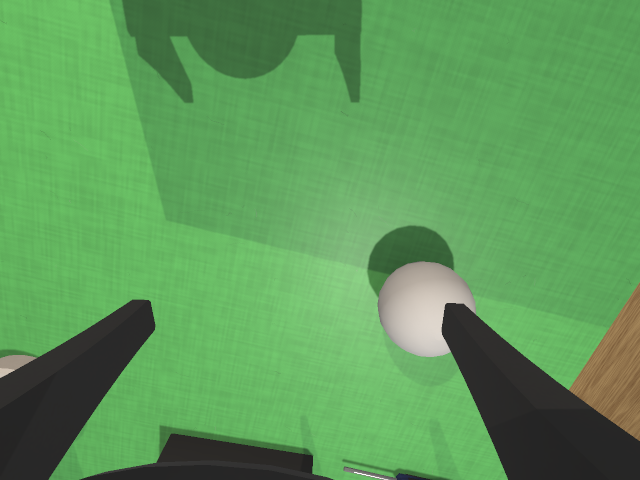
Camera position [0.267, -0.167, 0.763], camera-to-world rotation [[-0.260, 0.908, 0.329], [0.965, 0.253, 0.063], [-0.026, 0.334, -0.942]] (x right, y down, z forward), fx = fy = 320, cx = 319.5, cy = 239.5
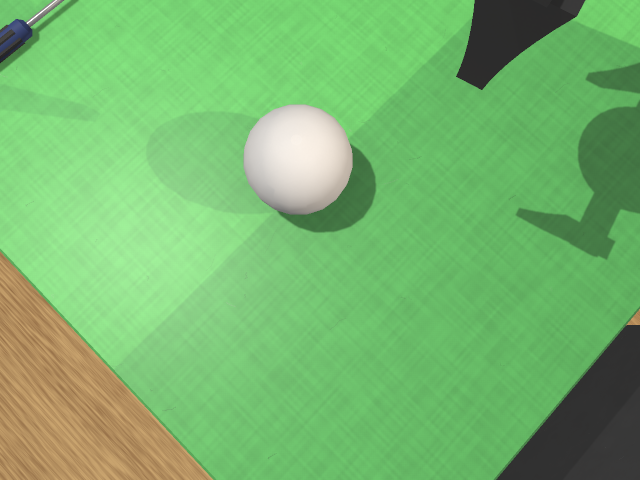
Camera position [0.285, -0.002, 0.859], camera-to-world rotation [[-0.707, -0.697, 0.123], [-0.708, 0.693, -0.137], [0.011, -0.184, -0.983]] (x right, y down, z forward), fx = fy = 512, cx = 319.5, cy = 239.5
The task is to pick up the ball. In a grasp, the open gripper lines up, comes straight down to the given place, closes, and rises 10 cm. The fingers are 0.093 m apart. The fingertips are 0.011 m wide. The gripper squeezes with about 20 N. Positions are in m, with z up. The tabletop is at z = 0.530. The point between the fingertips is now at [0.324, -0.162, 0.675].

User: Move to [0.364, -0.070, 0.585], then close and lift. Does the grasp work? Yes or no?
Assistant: No

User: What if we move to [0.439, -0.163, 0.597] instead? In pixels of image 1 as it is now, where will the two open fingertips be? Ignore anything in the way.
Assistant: [196, 392] and [335, 394]

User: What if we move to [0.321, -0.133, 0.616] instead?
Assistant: [272, 255] and [460, 257]

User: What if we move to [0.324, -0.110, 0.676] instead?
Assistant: [307, 352] and [594, 357]

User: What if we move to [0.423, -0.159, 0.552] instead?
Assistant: [227, 332] and [345, 334]

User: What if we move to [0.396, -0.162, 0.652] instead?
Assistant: [164, 415] and [365, 419]

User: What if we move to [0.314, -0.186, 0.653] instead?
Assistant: [121, 242] and [372, 244]

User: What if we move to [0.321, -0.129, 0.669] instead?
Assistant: [257, 318] and [533, 322]
